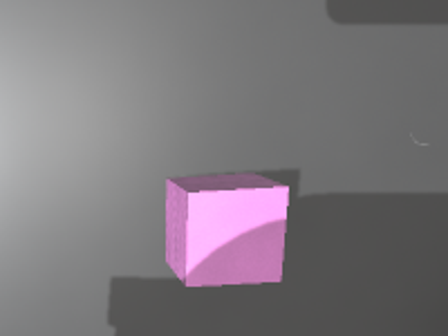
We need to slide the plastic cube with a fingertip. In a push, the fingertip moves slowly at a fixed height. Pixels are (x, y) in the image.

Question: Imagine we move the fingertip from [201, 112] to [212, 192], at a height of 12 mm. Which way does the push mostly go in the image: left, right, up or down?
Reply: down

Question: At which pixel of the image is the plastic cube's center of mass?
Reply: [220, 227]

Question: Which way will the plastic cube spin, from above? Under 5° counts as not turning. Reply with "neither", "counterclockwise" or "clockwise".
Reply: neither
